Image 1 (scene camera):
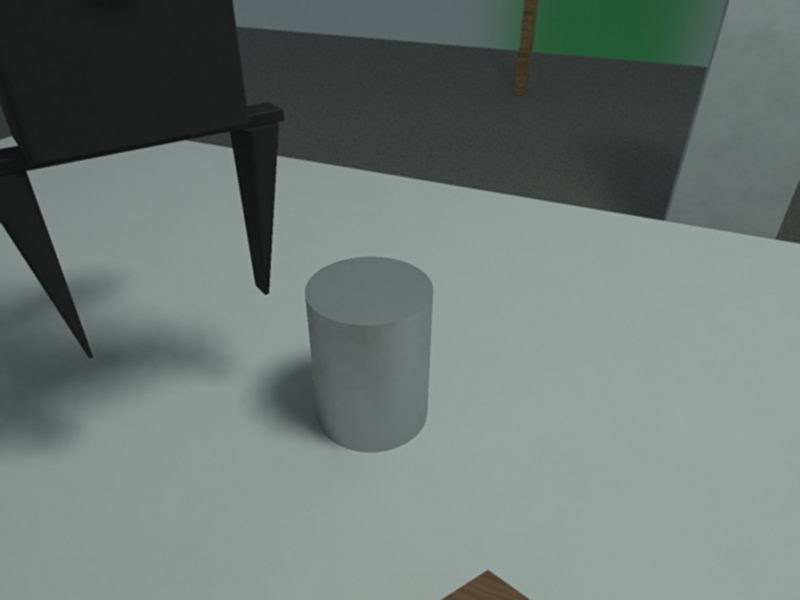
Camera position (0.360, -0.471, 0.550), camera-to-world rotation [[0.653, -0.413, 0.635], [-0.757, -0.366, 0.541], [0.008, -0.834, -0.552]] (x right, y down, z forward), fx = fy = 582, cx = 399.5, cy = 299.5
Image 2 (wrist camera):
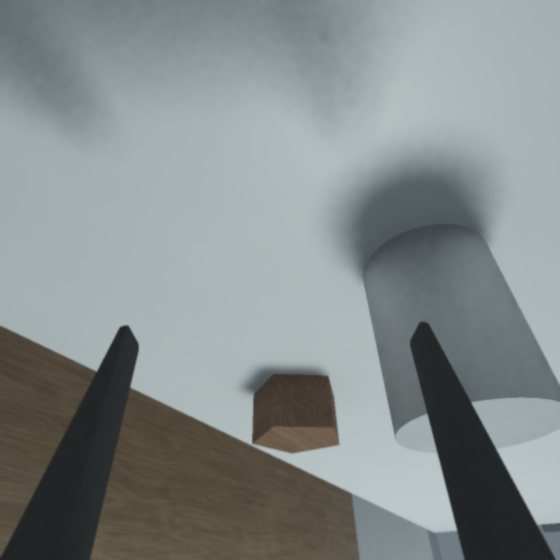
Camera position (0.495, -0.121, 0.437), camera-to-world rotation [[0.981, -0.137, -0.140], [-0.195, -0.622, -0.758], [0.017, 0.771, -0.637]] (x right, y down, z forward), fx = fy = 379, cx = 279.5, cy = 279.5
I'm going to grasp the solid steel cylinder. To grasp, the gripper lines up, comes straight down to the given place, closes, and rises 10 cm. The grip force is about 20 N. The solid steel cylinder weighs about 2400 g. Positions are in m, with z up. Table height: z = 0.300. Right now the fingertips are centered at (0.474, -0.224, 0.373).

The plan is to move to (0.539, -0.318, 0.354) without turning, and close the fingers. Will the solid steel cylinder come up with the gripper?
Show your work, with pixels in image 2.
Open fingertips: (347, 383) and (520, 380)
Their height above the table: 0.054 m
Way in: clear.
The fingers overlap it by 0.033 m from their tips.
They meet a corner or a slope.
That's too steep for friction to hold.
Answer: No.

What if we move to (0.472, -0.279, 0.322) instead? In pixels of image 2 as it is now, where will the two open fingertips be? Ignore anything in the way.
(204, 304) and (378, 302)

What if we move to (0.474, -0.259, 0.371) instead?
(178, 376) and (406, 373)
